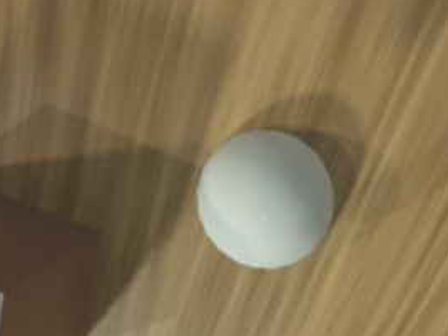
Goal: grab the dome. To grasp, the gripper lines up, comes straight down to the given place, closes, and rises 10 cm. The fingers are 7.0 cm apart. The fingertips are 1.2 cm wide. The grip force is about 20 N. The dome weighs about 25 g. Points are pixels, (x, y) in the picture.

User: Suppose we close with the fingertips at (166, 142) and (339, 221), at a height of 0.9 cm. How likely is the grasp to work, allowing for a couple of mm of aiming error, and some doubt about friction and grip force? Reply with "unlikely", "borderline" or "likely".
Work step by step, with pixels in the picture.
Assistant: Way in: clear.
The fingers overlap it by 1.9 cm from their tips.
Width at the pads: 5.0 cm
Once gripped, the pads press on it about 20° from head-on.
Weight: about 25 g
Center of mass: (264, 206), 0.7 cm horizontally from the middle of where it's gripped
The pads can hold that.
Answer: likely
